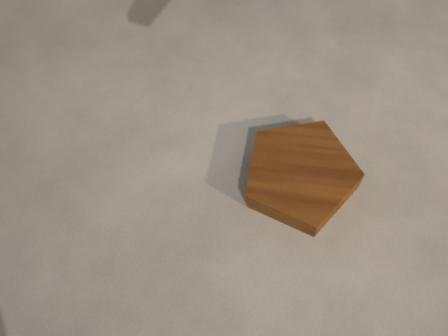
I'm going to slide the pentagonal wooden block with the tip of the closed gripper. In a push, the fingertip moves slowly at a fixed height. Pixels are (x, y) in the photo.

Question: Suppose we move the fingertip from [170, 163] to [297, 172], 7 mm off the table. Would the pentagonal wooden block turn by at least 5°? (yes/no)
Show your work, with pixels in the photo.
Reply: In the photo, it goes mostly right.
The center of mass is at [300, 173].
The push's line passes through the center of mass.
Pushing right, through the center of mass, slides it with almost no turn.
Answer: no
